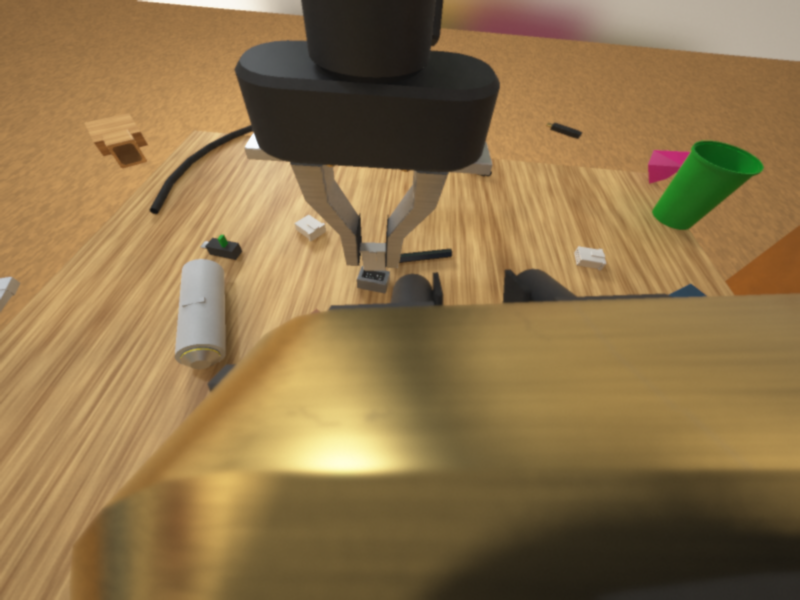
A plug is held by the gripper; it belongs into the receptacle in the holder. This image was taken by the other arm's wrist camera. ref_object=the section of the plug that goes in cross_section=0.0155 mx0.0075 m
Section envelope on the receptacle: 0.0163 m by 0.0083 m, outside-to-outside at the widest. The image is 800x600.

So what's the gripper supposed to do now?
Swing the plug's rear end 3 degrees right, pivoting on its bottom. Twist it 10 degrees clockwise, as seen from its rear end. Shift the plug 0.9 mm left and 1.6 mm toward the camera. Then slide it straight in.
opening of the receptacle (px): [373, 275]
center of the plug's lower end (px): [374, 266]
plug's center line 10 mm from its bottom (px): [373, 256]
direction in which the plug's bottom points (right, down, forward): [-0.01, 0.60, 0.80]
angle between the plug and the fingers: 3 degrees
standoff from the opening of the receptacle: 7.0 mm
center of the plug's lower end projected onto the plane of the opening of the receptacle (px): [374, 273]
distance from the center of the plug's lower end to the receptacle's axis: 1.8 mm
